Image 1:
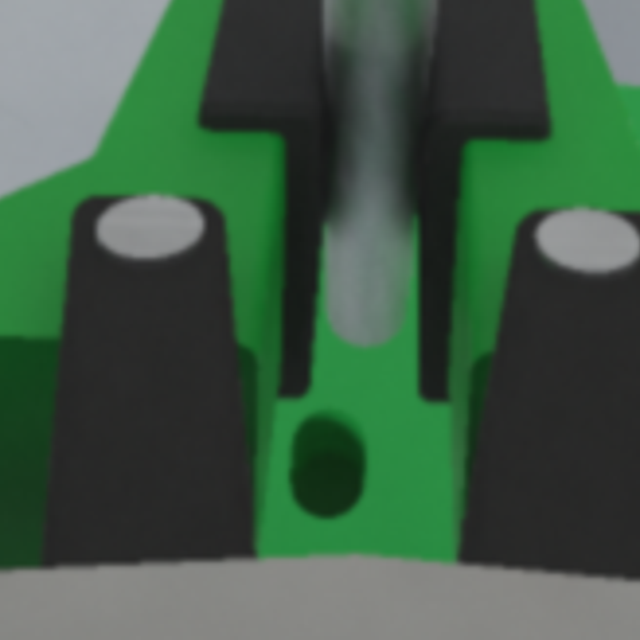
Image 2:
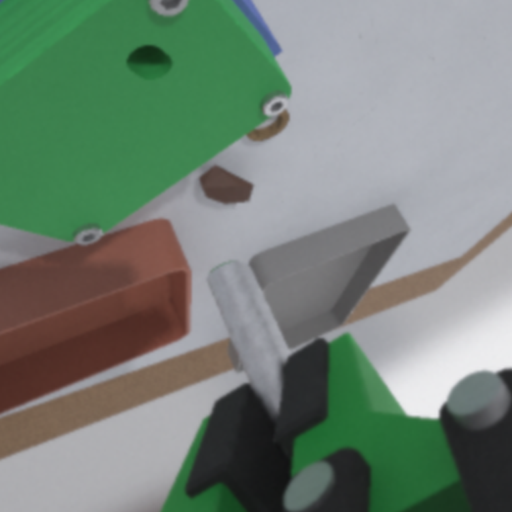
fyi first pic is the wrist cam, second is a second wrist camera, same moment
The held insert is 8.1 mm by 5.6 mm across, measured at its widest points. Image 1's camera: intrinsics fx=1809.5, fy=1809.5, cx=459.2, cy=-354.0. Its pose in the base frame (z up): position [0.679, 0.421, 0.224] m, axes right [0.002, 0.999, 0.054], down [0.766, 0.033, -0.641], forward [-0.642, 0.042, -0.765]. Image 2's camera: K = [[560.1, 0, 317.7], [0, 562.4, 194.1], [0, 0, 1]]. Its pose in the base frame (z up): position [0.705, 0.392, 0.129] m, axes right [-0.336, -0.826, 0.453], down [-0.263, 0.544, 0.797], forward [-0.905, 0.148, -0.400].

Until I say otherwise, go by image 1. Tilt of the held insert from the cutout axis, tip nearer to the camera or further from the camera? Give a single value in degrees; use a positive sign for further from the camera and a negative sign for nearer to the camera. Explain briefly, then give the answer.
Tip at x=367, y=288
30 mm back along its center line: x=376, y=102
If it were straight, that would be at x=375, y=93
The difference has a component of 9.6 px nearer to the camera
At about 16.35 px/mm, that's 9.6 / 16.35 = 0.6 mm
Its back end leans asin(0.6 / 30) = 1° that way, so its tip points further from the camera
Answer: 1
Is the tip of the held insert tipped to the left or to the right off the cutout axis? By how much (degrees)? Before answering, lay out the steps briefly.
Tip at x=367, y=288
30 mm back along its center line: x=376, y=102
If it were straight, that would be at x=375, y=93
The difference has a component of 0.7 px to the right
At about 17.65 px/mm, that's 0.7 / 17.65 = 0.0 mm
Its back end leans asin(0.0 / 30) = 0° that way
Answer: 0°
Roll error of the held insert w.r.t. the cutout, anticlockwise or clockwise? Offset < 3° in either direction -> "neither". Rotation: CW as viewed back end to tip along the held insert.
neither
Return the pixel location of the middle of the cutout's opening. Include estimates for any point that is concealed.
x=328, y=462
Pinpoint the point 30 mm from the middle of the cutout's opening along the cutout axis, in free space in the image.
x=327, y=343
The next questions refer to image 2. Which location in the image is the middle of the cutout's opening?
x=150, y=63
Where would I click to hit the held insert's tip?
x=227, y=271
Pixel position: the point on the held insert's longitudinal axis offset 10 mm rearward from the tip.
x=254, y=332
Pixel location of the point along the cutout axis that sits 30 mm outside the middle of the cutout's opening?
x=214, y=199
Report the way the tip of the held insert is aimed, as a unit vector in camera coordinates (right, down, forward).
[-0.44, -0.79, 0.42]
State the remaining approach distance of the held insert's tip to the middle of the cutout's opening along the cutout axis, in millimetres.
41.3 mm
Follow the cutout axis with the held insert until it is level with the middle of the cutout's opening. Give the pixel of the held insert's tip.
x=137, y=72
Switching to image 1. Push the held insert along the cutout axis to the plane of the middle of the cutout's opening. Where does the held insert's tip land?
x=360, y=464
